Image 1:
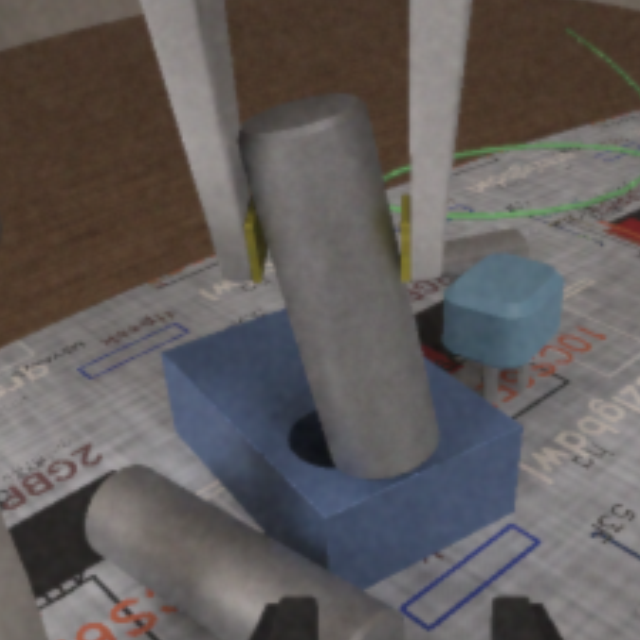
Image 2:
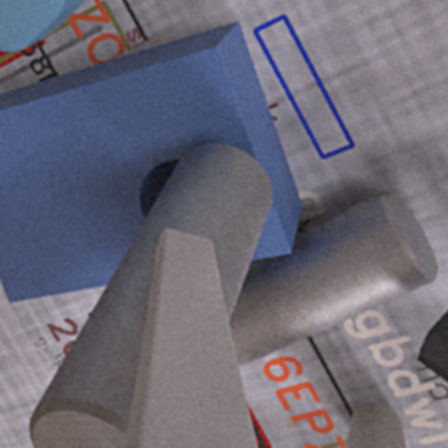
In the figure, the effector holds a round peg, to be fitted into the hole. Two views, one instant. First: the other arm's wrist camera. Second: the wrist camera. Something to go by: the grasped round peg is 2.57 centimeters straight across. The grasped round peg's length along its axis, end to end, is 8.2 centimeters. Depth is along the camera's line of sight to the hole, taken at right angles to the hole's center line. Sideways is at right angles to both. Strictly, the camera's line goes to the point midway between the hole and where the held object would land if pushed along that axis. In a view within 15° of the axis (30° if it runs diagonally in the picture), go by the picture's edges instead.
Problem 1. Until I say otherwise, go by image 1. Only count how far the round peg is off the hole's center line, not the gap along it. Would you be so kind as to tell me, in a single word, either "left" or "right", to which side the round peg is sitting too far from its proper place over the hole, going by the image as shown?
right

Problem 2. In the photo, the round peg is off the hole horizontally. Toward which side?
The right side

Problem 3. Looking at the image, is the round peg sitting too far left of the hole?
No

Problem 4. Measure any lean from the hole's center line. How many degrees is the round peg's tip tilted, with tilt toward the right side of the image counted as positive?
11°

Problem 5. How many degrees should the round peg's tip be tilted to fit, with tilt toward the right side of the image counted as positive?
-11°

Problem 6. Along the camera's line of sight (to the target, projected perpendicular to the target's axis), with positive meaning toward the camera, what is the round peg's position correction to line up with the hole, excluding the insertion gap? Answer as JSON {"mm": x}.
{"mm": -8.7}
